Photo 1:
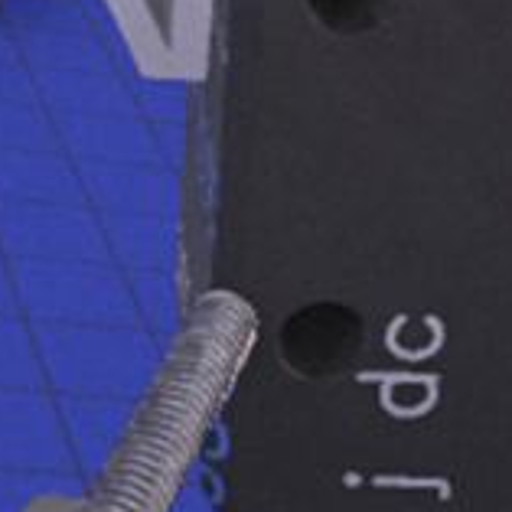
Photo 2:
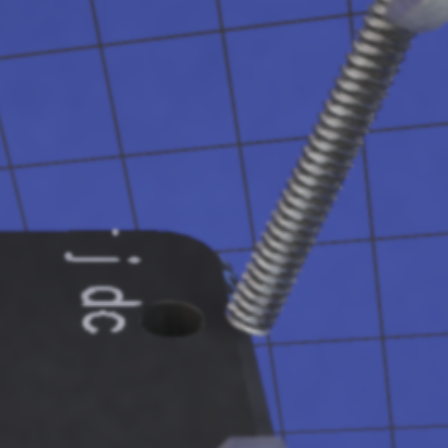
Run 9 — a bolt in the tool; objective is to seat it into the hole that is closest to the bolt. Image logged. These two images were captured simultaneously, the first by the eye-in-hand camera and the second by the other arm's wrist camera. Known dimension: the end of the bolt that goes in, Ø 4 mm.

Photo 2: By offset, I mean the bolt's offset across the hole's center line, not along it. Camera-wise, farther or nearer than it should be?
Nearer
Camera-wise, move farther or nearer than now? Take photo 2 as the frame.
Farther
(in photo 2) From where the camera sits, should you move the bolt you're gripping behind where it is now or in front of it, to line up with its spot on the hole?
Behind
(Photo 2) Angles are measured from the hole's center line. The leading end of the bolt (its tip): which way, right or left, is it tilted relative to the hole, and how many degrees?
Left, 19°
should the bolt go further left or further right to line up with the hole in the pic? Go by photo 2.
further left
